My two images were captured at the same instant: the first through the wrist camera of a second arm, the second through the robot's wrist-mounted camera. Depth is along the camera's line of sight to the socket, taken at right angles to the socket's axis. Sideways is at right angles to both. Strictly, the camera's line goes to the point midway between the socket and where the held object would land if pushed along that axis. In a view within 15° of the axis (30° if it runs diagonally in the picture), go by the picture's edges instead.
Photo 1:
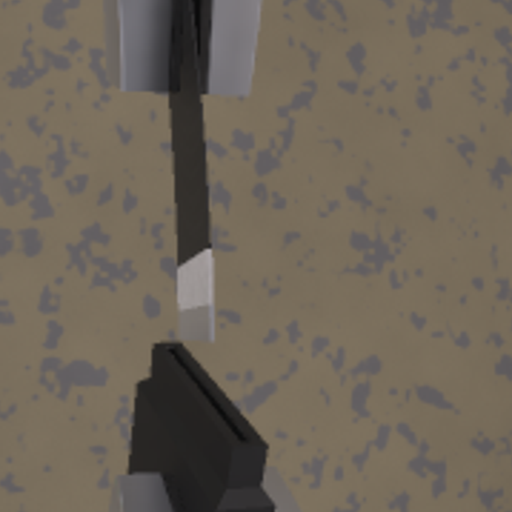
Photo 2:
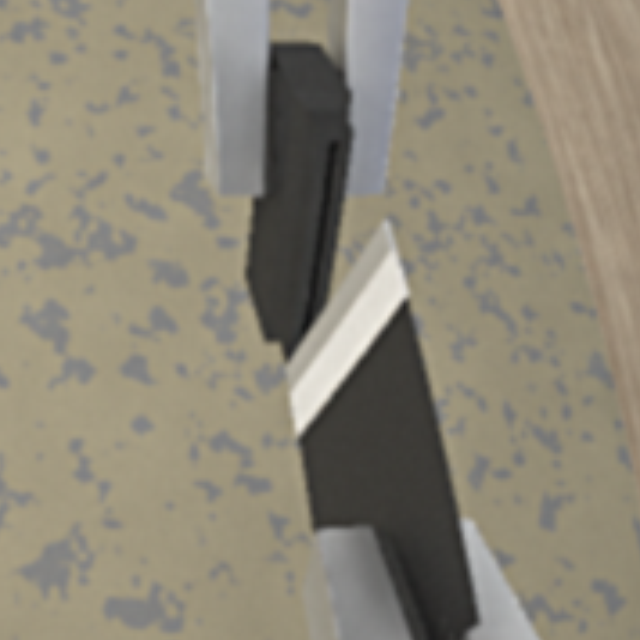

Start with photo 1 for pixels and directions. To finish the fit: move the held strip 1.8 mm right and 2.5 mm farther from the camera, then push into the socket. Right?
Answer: No. That move goes the wrong way. Swing the held strip's tail end 6.7° right and 17.8° closer to the camera, pivoting on its leading end. Twist it 11.1° counterclockwise, as seen from its tail end. Shift the held strip 1.8 mm right and 2.5 mm closer to the camera. Then push it straight in.
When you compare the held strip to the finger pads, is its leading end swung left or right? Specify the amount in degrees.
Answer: Right, 0.3°
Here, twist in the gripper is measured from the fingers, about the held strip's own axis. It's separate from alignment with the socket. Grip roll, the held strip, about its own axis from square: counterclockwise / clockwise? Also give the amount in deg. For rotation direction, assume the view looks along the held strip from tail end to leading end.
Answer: Clockwise, 11.1°
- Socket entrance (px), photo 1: (203, 387)
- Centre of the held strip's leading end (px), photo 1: (194, 340)
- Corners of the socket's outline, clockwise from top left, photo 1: (167, 347), (174, 347), (248, 438), (240, 438)
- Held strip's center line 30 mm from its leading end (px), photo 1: (183, 103)
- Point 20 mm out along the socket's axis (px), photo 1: (218, 227)
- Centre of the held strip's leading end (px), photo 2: (333, 300)
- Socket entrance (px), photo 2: (319, 255)
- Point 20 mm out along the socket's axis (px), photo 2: (362, 360)
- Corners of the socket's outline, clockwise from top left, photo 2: (330, 145), (338, 145), (307, 352), (300, 352)
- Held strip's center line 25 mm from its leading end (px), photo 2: (371, 495)
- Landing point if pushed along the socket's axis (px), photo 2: (323, 275)
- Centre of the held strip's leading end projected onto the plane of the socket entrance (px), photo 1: (190, 378)
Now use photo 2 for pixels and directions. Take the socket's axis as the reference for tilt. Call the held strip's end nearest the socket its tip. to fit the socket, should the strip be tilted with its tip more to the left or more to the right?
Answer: left
